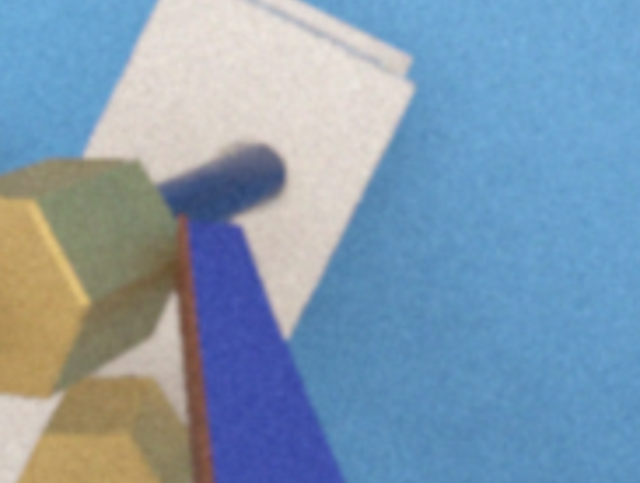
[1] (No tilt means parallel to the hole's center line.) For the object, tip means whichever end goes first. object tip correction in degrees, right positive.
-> -20
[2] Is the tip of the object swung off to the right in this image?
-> Yes.
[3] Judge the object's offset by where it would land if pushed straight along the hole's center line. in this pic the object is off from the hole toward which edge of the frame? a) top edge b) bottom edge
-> a
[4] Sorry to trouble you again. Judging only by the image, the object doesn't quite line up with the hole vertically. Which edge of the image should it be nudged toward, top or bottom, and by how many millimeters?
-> Bottom, 3.0 mm
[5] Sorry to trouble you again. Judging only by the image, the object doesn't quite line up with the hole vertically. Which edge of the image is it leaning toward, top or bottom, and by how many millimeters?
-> Top, 3.0 mm
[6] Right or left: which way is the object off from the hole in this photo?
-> It's off to the right.
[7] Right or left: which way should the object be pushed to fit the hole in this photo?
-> It should be pushed to the left.
